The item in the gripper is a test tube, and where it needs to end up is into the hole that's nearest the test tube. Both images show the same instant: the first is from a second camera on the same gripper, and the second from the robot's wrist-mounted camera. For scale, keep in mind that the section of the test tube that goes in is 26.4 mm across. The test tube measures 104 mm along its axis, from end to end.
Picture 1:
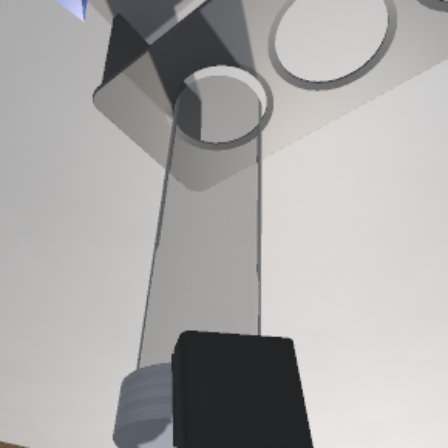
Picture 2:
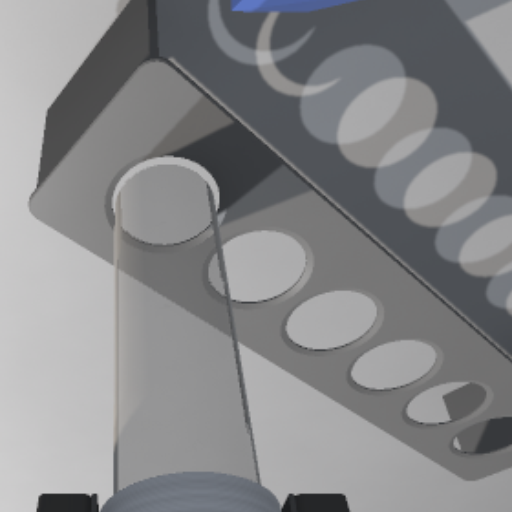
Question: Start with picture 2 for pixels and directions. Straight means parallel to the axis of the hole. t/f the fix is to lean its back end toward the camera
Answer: false

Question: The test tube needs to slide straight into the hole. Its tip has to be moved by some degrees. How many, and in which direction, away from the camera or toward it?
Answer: 3 degrees, toward the camera.

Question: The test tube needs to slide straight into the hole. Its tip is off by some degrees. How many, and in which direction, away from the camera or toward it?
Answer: 3 degrees, away from the camera.
